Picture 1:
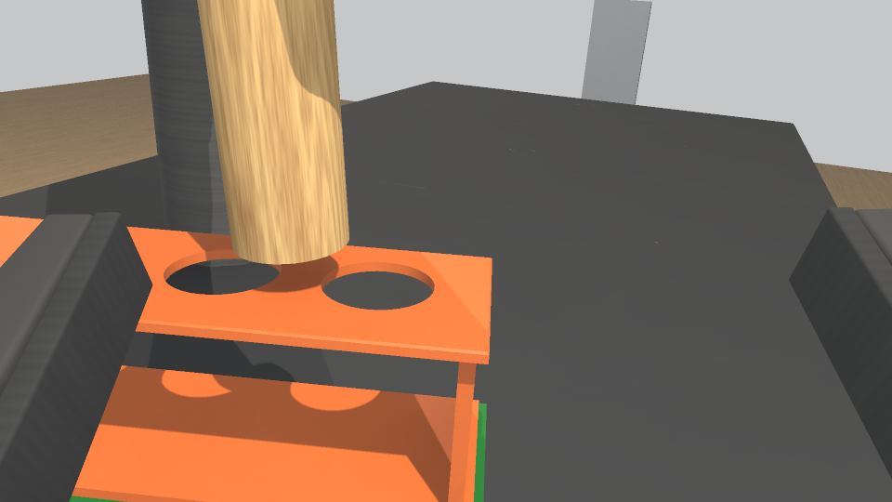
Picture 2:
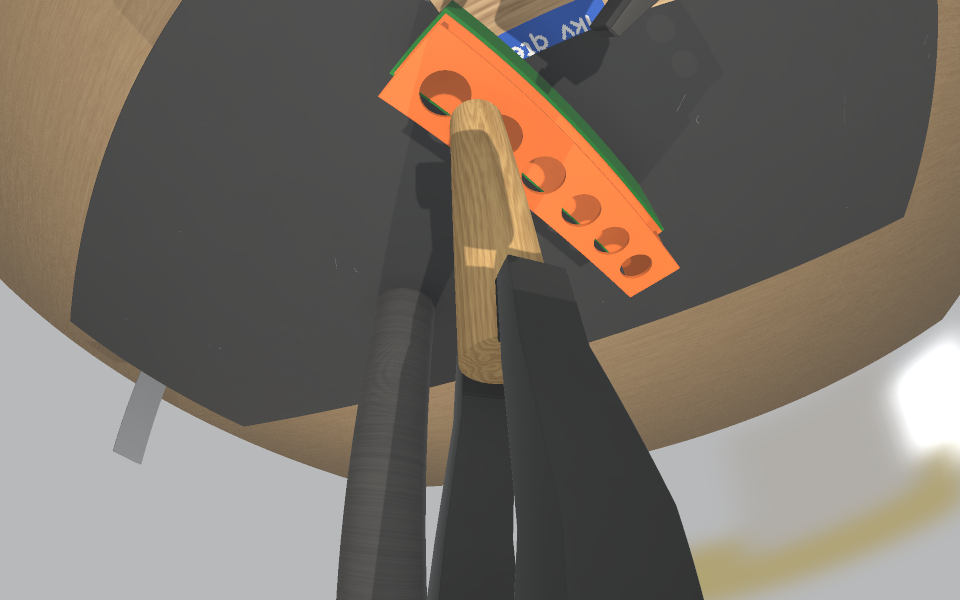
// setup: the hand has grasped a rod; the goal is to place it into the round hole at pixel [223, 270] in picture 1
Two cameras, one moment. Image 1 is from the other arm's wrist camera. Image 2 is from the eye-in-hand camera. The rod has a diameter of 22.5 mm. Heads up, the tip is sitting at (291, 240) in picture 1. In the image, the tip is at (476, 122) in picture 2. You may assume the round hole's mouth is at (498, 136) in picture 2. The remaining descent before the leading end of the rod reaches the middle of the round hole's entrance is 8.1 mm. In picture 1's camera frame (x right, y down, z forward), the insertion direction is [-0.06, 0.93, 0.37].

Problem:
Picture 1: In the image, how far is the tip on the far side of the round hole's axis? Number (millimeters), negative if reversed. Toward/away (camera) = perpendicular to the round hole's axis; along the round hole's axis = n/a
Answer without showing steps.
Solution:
-6
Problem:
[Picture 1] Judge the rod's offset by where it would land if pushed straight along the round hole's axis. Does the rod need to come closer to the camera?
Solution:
No.
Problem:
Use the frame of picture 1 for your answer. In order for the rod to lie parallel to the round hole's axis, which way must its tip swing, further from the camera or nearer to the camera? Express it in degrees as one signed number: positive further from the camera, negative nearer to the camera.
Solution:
0
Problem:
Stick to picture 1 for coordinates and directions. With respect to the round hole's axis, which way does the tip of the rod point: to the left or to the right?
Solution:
right
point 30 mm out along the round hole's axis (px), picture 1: (213, 123)
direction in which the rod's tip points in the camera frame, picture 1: [0.01, 0.92, 0.39]
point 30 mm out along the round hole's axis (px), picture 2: (502, 168)
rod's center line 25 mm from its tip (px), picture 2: (480, 150)
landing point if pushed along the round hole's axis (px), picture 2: (476, 115)
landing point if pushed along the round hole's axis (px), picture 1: (292, 278)
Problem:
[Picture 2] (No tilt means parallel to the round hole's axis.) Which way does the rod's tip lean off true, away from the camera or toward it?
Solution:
Toward
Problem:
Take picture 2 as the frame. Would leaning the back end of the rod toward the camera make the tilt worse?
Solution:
No
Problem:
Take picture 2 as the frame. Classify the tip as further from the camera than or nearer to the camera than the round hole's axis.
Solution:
nearer
